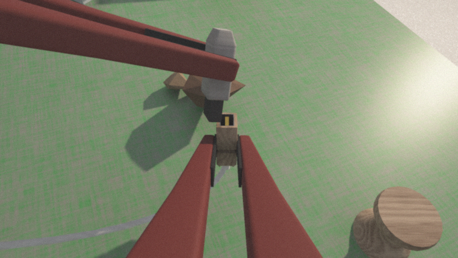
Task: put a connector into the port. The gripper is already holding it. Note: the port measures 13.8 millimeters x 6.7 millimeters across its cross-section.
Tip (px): (211, 117)
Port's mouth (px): (227, 119)
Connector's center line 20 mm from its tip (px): (216, 79)
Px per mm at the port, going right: 1.9
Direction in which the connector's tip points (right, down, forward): [-0.13, 0.92, 0.36]
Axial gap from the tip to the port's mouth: 1 mm
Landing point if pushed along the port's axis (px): (211, 120)

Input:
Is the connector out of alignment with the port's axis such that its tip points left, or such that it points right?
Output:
Left

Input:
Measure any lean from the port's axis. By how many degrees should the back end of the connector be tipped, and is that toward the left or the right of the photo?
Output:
7°, toward the left.

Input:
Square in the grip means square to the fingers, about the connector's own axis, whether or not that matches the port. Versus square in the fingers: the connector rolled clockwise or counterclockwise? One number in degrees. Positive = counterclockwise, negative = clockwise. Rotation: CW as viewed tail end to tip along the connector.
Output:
-2

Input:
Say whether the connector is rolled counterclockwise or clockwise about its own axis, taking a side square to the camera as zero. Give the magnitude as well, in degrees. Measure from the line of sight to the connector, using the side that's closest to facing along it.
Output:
Counterclockwise, 16 degrees

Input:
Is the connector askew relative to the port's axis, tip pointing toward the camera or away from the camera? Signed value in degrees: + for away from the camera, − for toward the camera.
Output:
-6

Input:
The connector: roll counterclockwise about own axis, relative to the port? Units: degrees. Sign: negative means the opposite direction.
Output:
16

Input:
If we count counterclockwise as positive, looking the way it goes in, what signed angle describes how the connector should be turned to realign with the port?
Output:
-16°
